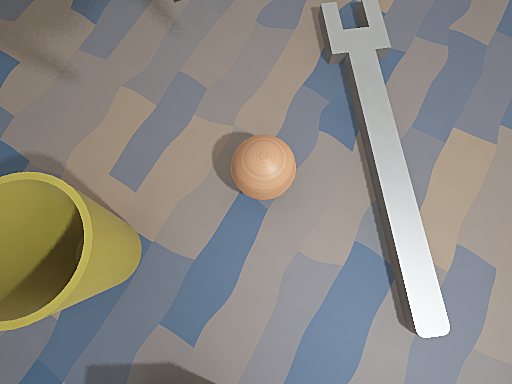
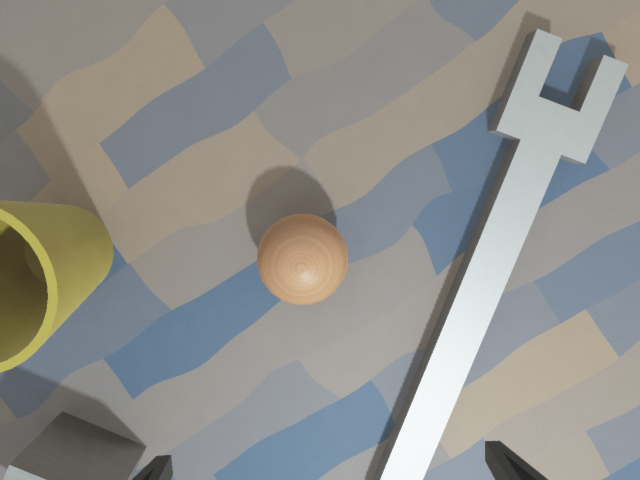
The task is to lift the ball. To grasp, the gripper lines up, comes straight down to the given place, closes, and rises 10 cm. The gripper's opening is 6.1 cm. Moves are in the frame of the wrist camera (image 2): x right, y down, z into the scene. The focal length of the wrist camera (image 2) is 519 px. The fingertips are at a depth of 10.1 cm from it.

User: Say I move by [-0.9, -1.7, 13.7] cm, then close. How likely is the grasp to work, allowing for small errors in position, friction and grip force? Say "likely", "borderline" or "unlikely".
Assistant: borderline

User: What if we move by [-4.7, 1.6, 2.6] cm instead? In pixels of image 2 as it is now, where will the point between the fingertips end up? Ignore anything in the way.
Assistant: [135, 477]

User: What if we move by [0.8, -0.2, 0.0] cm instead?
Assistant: [370, 450]

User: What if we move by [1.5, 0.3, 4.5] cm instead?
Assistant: [378, 403]
